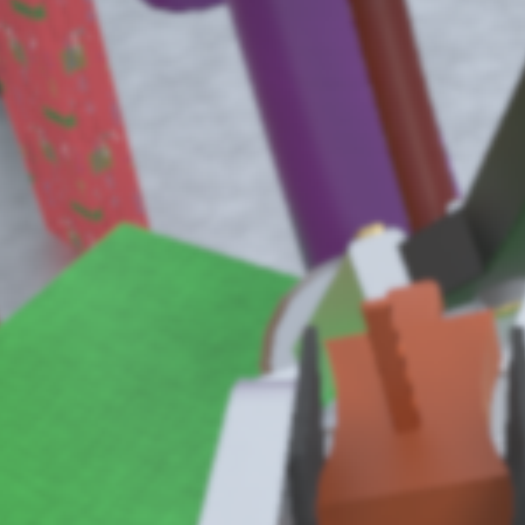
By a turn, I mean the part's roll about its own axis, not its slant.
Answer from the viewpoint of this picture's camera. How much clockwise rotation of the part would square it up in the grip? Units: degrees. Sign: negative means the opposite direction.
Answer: +12

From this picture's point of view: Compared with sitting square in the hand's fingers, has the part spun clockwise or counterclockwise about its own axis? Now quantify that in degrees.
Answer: counterclockwise, 12°
